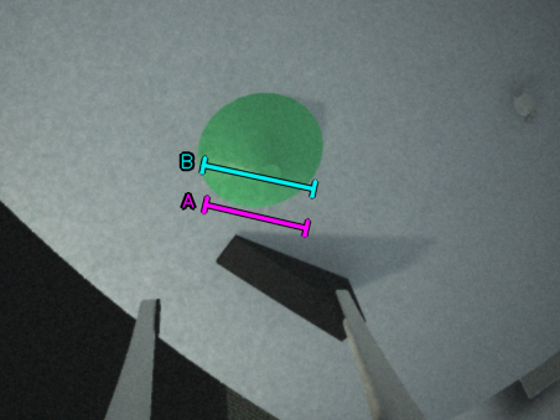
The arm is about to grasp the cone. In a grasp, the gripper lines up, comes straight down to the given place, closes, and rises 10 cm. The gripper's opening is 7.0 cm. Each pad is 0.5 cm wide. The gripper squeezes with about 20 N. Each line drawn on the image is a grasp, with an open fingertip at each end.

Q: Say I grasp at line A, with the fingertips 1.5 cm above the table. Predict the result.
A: The fingers miss it, and close on air.
